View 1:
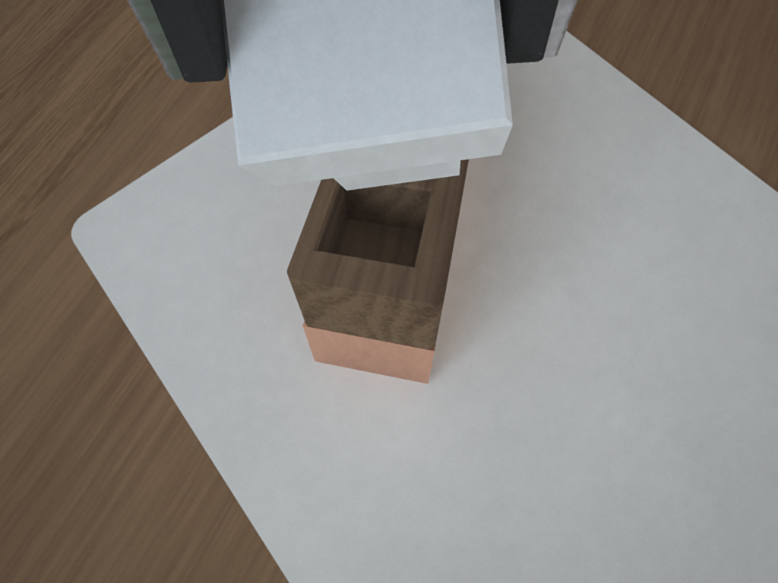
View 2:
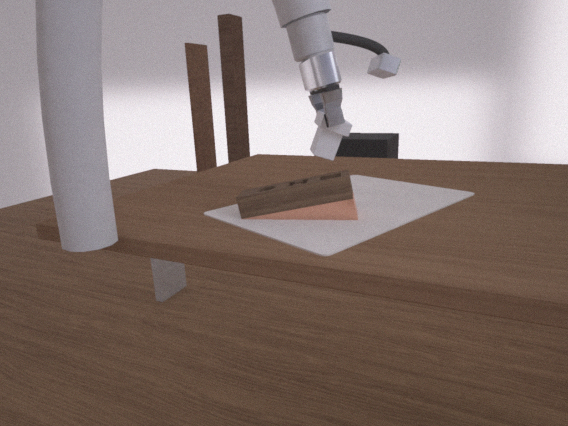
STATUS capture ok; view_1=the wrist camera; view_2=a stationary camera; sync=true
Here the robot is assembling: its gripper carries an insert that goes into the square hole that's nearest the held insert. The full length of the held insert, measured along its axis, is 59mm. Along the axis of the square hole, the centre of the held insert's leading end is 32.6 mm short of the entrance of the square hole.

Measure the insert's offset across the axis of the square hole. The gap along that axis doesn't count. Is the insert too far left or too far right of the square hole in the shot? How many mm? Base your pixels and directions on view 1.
Right, 6.8 mm
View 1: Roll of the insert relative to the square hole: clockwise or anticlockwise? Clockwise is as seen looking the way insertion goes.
anticlockwise
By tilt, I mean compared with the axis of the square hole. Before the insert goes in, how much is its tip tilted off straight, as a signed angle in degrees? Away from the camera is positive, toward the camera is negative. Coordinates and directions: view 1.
+31°
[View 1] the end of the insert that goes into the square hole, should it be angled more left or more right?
left
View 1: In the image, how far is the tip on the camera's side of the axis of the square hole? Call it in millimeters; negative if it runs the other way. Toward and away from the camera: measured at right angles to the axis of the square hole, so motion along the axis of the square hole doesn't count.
-5.7
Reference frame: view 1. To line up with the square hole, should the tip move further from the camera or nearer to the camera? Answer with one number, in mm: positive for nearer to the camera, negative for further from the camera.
+5.7
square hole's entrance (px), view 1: [376, 218]
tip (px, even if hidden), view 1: [396, 127]
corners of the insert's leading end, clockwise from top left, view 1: [340, 84], [443, 67], [454, 172], [351, 186]
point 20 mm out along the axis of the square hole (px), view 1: [374, 175]
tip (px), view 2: [321, 155]
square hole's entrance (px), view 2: [329, 176]
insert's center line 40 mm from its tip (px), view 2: [330, 129]
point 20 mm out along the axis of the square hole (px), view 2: [327, 163]
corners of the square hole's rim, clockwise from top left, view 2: [320, 176], [340, 172], [340, 176], [318, 180]
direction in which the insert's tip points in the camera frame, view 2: [-0.31, 0.89, 0.33]
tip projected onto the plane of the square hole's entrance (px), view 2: [325, 176]
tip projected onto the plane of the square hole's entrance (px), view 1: [396, 204]
